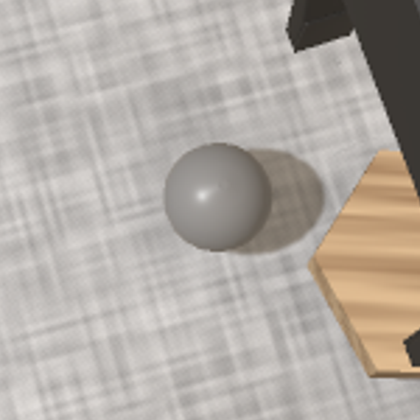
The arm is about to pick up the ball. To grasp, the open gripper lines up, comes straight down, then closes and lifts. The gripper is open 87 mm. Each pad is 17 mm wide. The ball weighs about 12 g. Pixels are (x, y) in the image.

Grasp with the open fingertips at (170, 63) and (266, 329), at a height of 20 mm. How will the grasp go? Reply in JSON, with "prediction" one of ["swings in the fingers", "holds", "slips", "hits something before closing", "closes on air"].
{"prediction": "holds"}
